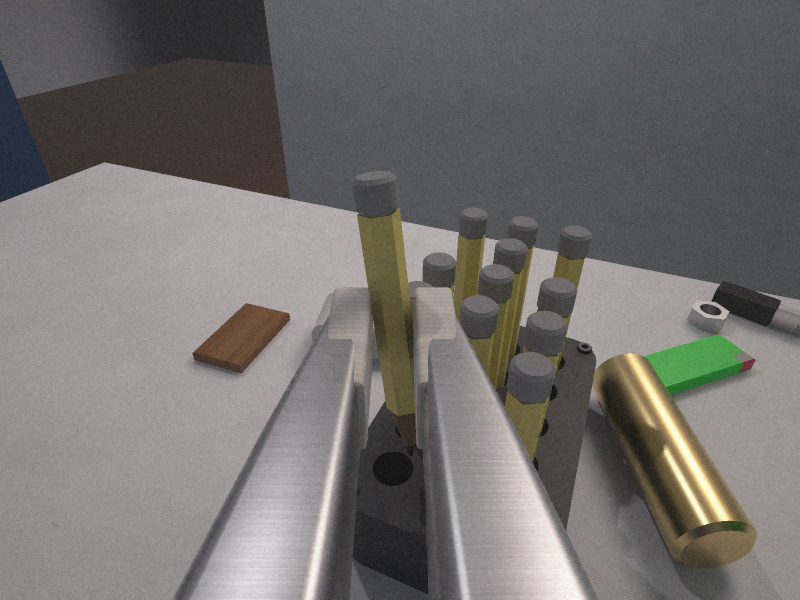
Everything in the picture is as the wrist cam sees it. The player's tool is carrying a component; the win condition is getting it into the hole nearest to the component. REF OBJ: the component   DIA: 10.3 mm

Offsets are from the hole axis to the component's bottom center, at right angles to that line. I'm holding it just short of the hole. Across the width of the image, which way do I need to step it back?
To the left.
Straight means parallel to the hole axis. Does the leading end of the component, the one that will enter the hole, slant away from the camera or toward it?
toward
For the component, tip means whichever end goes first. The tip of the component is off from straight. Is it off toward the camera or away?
toward
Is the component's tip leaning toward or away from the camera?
It's leaning toward the camera.
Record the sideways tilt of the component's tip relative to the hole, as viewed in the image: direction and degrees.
Right, 6°
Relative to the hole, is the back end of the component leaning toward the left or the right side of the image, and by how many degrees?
Toward the left side, 6 degrees
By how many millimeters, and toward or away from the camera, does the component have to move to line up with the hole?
2.3 mm away from the camera.
